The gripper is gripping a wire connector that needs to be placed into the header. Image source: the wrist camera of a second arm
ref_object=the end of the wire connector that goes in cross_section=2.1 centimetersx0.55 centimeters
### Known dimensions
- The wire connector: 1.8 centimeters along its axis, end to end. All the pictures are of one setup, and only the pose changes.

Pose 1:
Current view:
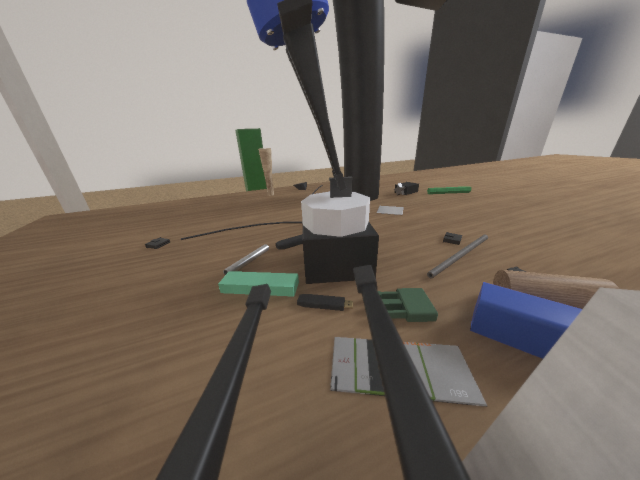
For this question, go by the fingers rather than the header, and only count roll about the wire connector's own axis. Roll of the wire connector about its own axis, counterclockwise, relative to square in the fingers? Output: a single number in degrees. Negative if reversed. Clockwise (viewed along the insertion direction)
0
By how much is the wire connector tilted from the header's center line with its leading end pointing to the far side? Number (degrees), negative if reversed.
0
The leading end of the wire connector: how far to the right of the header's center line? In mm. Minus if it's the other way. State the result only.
0
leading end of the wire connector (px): [340, 196]
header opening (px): [340, 196]
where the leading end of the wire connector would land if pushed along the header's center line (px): [340, 196]
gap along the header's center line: 0 mm

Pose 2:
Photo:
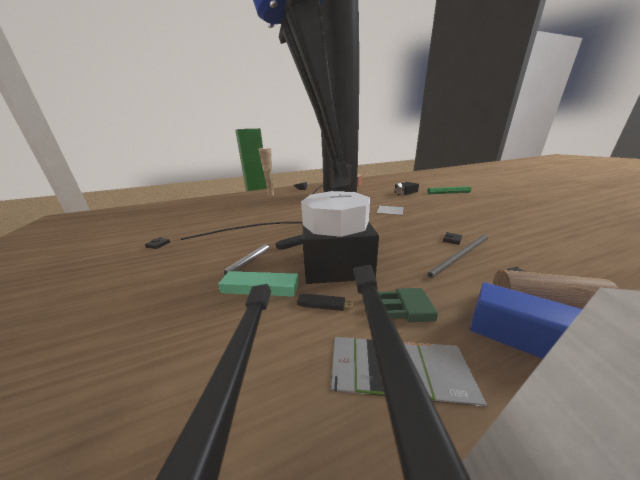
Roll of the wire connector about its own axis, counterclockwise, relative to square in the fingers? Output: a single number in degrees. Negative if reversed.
20
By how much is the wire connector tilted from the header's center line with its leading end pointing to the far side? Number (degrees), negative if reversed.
0
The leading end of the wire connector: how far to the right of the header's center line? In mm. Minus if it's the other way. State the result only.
0
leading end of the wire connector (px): [340, 185]
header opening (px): [340, 196]
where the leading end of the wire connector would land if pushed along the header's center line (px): [340, 196]
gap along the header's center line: 11 mm

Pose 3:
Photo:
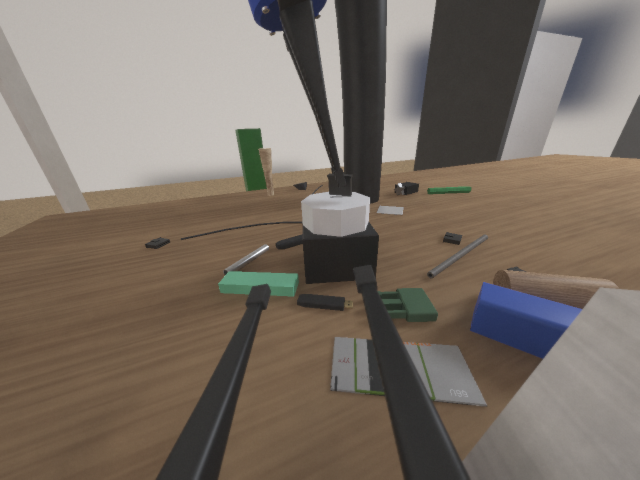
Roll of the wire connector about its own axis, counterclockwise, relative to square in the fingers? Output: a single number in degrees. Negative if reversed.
-30
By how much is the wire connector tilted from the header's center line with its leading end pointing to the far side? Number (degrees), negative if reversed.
5
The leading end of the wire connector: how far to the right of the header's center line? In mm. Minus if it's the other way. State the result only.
0
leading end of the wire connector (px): [340, 194]
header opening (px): [340, 196]
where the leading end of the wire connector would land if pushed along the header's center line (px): [340, 200]
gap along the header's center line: 6 mm
